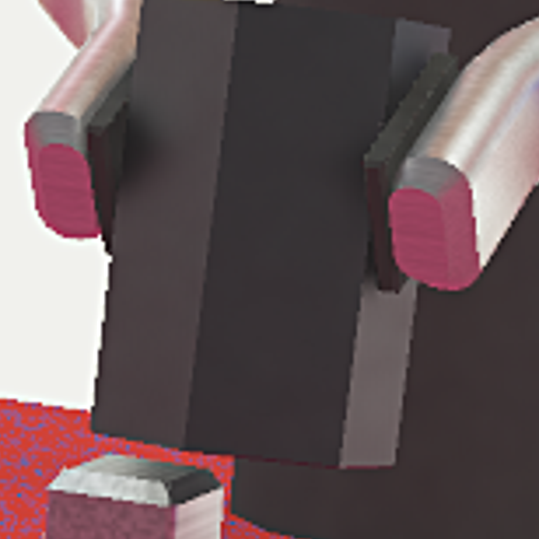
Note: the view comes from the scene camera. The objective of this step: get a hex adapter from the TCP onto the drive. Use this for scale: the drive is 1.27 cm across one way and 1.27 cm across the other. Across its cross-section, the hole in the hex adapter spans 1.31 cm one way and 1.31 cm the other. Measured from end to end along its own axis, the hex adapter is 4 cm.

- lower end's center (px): (241, 450)
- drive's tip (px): (137, 468)
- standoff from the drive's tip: 2.0 mm
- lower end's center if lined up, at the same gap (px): (139, 446)
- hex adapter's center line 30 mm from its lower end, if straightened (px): (266, 121)
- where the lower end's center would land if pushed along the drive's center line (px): (240, 472)
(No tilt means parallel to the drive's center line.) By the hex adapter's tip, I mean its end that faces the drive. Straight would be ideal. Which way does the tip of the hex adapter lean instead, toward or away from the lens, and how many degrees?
Toward the lens, 7°
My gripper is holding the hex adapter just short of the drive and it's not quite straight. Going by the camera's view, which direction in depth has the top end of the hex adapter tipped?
Away from the camera
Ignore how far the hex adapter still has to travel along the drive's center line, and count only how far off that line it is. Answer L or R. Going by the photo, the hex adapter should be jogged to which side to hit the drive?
L
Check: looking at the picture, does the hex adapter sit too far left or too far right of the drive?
Too far right
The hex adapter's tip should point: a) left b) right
b
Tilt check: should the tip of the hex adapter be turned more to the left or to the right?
right
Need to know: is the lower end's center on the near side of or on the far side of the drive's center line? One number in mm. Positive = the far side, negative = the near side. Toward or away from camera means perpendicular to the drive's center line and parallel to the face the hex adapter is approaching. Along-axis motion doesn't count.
1.5
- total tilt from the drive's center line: 8°
